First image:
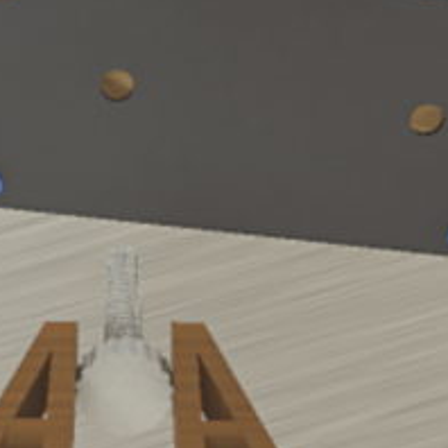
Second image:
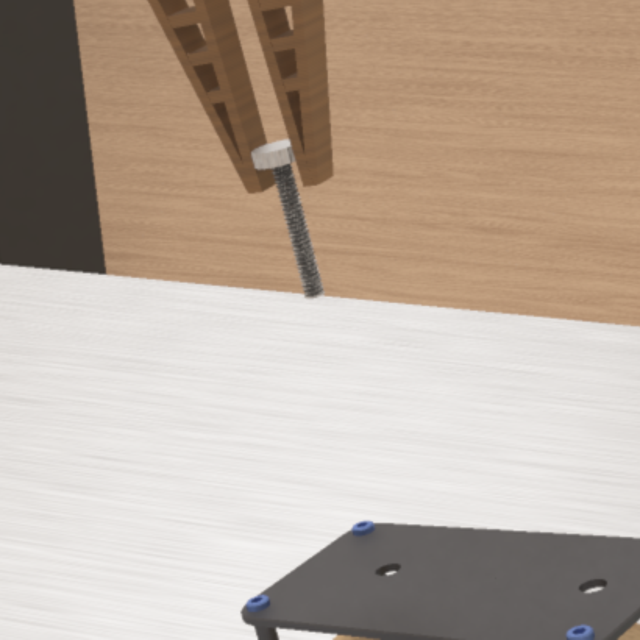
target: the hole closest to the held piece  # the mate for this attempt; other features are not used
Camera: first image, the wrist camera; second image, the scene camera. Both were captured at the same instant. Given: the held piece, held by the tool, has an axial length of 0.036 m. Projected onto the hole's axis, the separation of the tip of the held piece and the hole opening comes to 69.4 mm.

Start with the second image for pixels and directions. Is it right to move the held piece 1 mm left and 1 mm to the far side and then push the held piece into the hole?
Yes. It's already straight, so go ahead.
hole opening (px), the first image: (117, 86)
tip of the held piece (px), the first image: (121, 260)
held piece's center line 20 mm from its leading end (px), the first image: (123, 328)
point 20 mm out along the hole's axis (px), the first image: (116, 128)
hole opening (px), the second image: (388, 569)
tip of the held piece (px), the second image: (315, 295)
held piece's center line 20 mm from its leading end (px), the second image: (293, 213)
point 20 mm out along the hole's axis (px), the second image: (366, 492)
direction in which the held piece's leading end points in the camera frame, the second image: [0.25, 0.95, 0.19]
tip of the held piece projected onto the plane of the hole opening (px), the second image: (392, 569)
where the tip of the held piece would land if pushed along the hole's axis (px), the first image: (123, 84)
